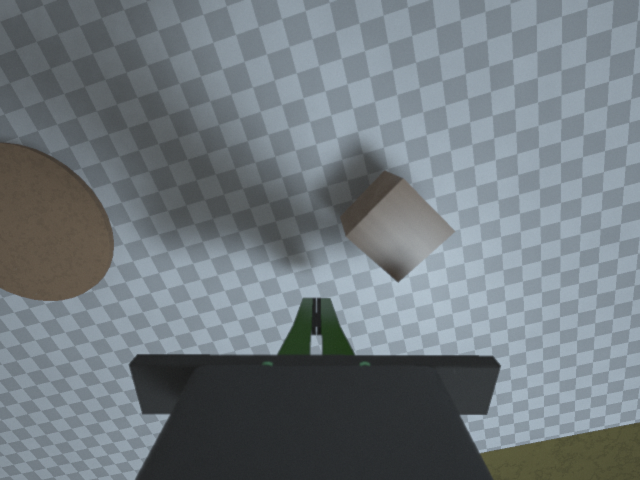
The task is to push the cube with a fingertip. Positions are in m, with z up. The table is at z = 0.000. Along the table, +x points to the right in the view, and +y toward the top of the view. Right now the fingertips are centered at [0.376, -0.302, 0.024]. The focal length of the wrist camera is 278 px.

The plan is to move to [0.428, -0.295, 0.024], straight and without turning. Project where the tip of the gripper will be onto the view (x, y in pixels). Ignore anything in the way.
[408, 290]

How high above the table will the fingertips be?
0.024 m

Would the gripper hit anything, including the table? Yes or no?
No
